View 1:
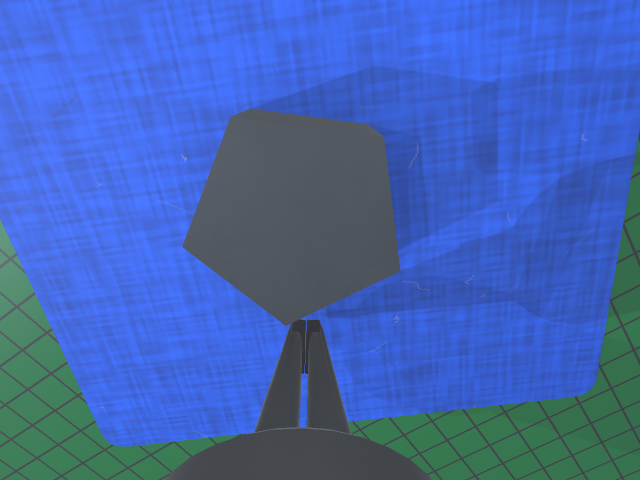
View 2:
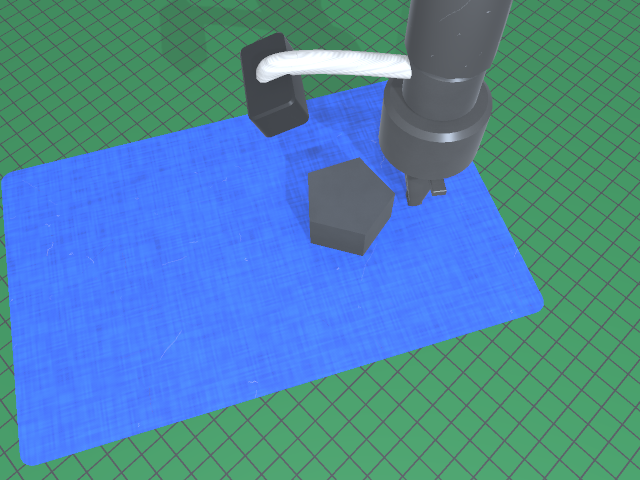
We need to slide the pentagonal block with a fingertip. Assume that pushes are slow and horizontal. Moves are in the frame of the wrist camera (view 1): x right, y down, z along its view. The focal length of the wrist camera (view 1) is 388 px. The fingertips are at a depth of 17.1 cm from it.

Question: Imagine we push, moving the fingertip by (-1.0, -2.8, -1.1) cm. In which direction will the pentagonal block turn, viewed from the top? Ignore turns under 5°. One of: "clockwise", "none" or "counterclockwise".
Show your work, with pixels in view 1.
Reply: The push goes from (306, 330) to (280, 269).
In view 1, it goes mostly up.
The center of mass is at (299, 208). Projected to the push's height, it's at (299, 203).
The push's line passes left of the center of mass.
Pushing up, left of the center of mass, turns it clockwise.
Answer: clockwise

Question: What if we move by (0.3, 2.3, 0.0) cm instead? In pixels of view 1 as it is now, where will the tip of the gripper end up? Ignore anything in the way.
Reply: (312, 382)

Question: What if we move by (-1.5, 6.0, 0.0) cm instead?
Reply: (271, 466)

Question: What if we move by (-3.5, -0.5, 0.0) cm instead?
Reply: (225, 318)

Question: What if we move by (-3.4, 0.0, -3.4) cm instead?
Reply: (205, 353)

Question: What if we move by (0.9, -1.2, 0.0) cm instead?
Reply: (326, 304)

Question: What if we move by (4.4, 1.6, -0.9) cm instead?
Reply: (411, 373)
